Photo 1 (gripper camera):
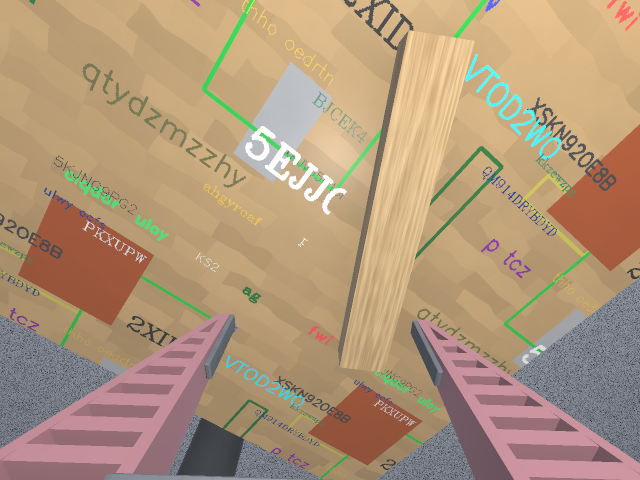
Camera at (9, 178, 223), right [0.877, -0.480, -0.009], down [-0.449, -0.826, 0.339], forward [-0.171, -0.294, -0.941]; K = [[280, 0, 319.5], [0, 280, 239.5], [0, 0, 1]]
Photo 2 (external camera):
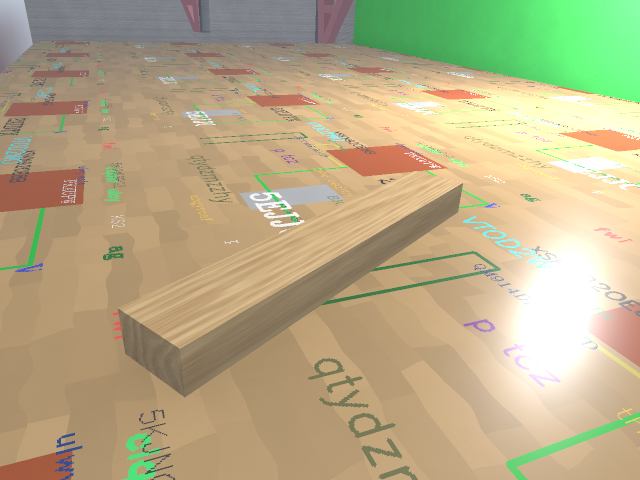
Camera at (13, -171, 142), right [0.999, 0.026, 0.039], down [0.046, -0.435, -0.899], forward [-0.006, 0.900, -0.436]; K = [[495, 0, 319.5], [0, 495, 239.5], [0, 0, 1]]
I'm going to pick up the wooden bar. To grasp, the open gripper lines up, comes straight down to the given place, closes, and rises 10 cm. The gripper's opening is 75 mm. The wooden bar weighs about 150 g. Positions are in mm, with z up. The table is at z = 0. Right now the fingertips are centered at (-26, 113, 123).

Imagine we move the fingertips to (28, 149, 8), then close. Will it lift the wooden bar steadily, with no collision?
No.
